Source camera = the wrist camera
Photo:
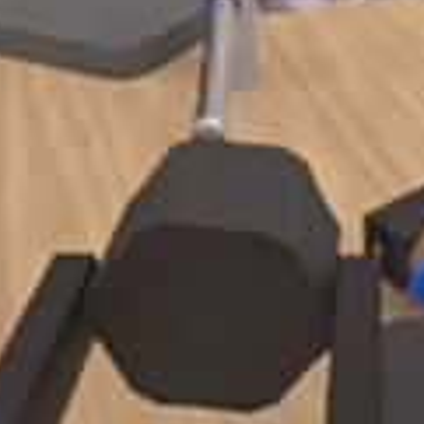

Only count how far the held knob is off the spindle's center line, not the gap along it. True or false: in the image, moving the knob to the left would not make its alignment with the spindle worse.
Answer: True

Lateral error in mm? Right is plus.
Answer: 5.2 mm

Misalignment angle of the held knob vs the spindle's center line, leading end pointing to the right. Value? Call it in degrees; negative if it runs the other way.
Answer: 7

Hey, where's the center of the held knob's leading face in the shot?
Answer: [233, 226]

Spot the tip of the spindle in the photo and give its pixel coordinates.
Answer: [208, 135]

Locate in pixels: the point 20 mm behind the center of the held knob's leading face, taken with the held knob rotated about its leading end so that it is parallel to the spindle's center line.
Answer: [230, 308]

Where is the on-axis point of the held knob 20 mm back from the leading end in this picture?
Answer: [213, 308]

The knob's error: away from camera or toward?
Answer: Toward the camera.

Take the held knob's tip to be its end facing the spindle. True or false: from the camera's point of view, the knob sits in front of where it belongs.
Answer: True

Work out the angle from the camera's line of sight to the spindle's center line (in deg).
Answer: 28°

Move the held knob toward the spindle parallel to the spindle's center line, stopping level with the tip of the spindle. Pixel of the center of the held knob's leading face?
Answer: [238, 128]

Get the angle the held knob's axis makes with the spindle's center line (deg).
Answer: 7°
